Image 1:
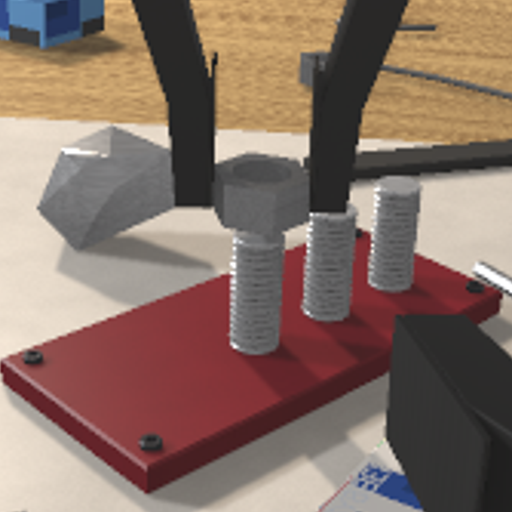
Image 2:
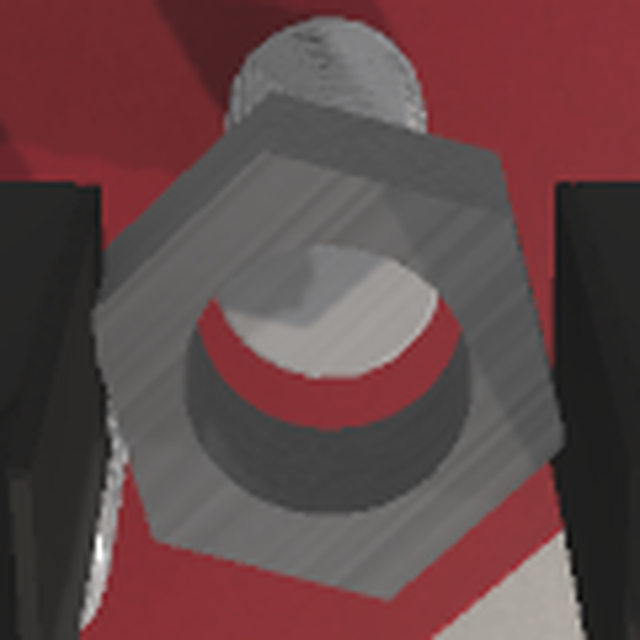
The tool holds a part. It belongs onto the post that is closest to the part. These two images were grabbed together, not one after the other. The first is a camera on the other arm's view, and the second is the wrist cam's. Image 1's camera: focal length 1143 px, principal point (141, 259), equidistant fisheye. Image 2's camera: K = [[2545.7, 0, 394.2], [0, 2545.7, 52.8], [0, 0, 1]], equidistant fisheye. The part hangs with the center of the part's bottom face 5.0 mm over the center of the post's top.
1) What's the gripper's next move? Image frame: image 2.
It's lined up and straight, so slide it straight on.
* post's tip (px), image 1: (259, 234)
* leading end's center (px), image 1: (259, 214)
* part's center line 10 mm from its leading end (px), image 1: (262, 172)
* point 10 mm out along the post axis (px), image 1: (261, 192)
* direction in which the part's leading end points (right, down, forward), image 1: [-0.01, 0.88, 0.47]
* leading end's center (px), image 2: (329, 305)
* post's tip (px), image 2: (327, 274)
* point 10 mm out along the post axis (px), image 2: (328, 351)
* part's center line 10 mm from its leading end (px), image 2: (327, 381)
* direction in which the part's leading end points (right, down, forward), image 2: [-0.01, -0.25, 0.97]
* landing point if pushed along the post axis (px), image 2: (329, 267)
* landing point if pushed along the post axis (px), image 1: (258, 235)
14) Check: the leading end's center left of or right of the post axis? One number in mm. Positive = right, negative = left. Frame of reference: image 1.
-0.1
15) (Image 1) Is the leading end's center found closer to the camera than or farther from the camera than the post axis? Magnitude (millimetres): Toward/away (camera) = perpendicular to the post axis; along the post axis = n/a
0.3 mm closer
